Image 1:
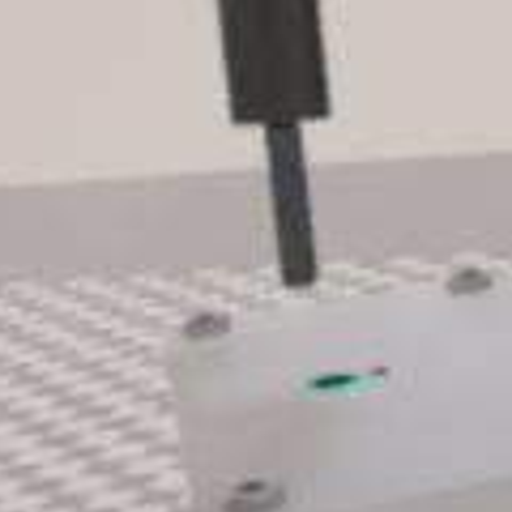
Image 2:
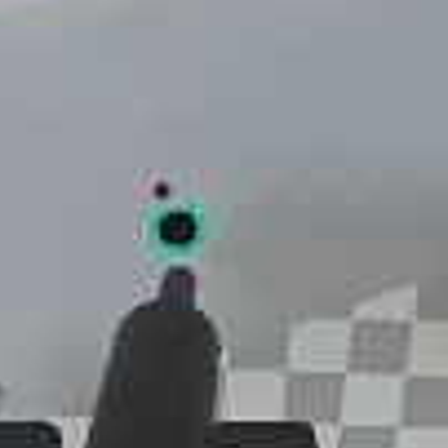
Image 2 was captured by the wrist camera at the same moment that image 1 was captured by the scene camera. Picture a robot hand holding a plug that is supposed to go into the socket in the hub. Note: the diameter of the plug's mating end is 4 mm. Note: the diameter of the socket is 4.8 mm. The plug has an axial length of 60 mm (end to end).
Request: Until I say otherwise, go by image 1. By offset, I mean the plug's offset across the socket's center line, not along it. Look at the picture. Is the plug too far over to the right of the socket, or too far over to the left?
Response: left
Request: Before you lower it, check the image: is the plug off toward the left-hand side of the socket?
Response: Yes
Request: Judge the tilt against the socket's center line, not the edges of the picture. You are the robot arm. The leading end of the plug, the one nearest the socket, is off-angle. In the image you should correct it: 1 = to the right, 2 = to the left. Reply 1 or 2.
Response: 1
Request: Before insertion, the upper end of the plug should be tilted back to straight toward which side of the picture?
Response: Left
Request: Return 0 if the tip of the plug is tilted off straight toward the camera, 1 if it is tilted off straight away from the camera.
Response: 0
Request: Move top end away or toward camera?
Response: toward
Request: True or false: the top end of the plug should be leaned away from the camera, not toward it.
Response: False
